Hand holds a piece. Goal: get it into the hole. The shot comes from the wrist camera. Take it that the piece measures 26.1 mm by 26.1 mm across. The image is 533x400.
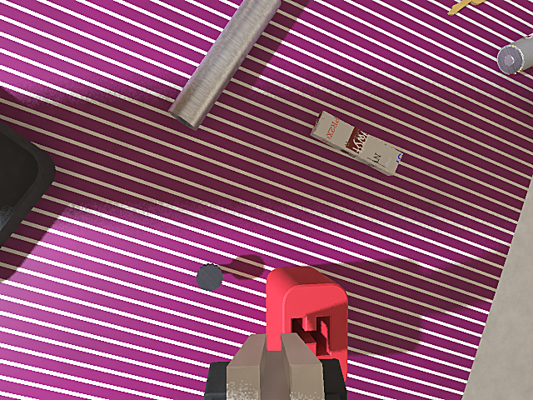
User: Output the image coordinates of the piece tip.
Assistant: [274, 358]

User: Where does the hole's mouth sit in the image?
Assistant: [311, 337]

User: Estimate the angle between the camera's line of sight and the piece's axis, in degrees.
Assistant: 7

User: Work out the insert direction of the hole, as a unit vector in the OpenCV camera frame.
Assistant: [-0.19, -0.02, 0.98]

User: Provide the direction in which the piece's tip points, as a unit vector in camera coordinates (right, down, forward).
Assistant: [0.02, 0.28, 0.96]

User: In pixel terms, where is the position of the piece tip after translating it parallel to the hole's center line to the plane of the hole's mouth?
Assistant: [264, 336]

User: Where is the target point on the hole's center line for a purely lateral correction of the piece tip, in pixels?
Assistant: [328, 358]

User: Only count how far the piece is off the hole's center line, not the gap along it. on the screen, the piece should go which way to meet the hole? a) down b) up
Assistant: a

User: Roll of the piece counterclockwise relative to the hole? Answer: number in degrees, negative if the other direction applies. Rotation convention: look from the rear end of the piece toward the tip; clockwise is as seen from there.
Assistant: 0

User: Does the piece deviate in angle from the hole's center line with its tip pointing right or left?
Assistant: Right

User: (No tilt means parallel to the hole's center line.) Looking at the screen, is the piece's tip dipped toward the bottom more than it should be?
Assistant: Yes

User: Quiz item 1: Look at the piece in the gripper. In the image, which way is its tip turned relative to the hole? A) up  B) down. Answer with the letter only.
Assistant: B
